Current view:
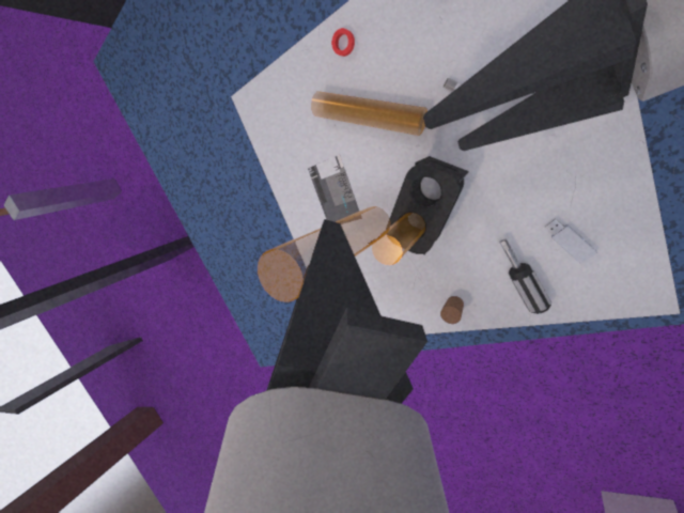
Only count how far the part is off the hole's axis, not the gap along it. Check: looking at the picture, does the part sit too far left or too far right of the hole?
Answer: Too far left
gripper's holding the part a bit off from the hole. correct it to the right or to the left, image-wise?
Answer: to the right
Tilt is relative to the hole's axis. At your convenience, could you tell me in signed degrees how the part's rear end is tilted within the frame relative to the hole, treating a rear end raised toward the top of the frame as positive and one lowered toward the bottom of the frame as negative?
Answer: +5°
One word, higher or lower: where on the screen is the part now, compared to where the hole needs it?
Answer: lower
